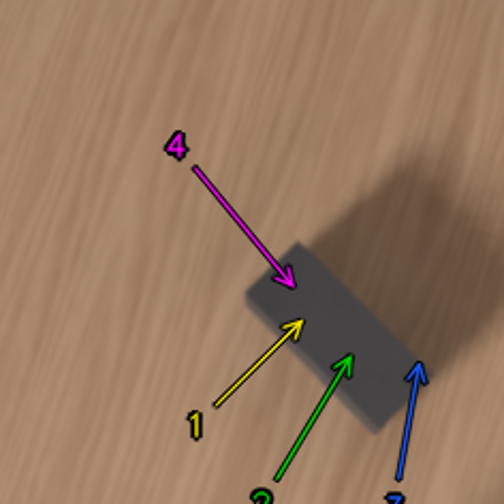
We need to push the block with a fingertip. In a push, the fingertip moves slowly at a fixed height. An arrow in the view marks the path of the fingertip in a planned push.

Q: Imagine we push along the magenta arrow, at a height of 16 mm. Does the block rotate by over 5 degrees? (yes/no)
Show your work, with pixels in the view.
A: The push goes from [195, 168] to [292, 285].
In the view, it goes mostly down.
The center of mass is at [336, 339].
The push's line passes through the center of mass.
Pushing down, through the center of mass, slides it with almost no turn.
Answer: no
